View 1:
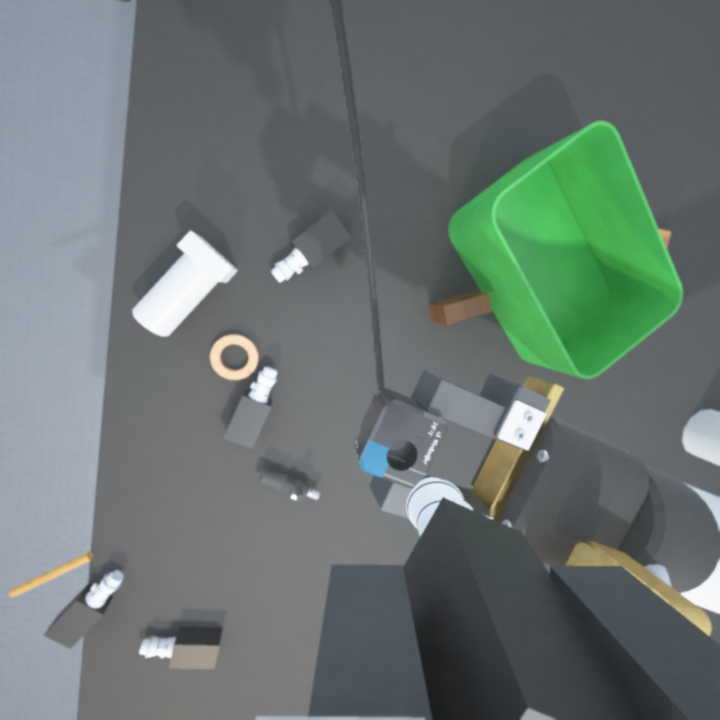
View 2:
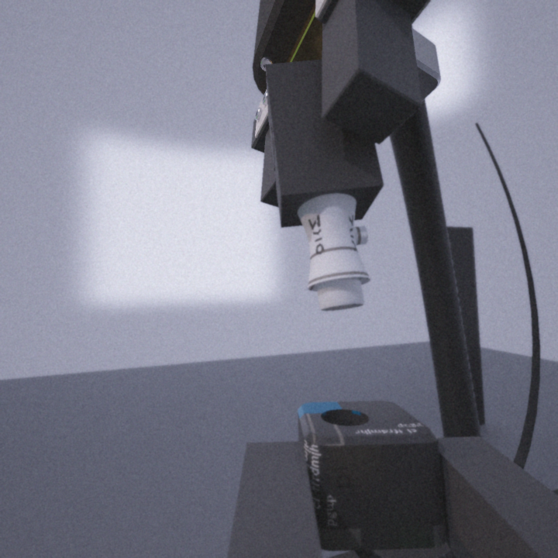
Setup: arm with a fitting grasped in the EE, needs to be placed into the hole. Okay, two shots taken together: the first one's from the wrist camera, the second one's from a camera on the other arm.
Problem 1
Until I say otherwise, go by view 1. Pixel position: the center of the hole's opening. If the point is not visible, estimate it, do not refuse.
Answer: (402, 455)
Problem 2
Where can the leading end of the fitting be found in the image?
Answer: (431, 494)
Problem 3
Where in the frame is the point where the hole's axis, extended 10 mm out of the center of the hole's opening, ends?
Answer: (409, 466)
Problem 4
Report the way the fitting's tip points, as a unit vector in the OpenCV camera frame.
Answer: [0.00, -0.18, 0.98]
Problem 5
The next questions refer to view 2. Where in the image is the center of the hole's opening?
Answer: (344, 416)
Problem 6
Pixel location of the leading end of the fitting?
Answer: (342, 307)
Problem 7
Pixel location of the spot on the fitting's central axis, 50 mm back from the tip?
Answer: (316, 146)
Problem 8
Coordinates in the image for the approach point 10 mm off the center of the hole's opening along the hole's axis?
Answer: (342, 377)
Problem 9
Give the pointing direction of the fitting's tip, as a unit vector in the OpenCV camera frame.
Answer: [0.10, 0.97, -0.23]
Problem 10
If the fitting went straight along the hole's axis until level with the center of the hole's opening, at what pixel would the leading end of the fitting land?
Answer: (347, 419)
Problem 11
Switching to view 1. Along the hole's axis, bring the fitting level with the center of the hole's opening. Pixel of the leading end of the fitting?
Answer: (407, 457)
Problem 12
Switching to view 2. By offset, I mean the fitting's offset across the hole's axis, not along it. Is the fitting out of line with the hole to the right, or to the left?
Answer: right
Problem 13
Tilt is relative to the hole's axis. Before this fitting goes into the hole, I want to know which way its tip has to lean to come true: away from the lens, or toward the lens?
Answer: Away from the lens
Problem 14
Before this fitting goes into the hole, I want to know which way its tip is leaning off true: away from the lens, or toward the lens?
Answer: Toward the lens
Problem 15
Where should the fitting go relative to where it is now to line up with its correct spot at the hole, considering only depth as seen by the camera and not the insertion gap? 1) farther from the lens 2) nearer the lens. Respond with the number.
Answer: 1
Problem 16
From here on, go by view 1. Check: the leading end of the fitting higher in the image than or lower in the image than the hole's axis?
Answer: lower
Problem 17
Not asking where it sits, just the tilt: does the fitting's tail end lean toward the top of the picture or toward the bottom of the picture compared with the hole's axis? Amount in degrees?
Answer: down, 2 deg
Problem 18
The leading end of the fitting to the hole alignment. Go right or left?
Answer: left
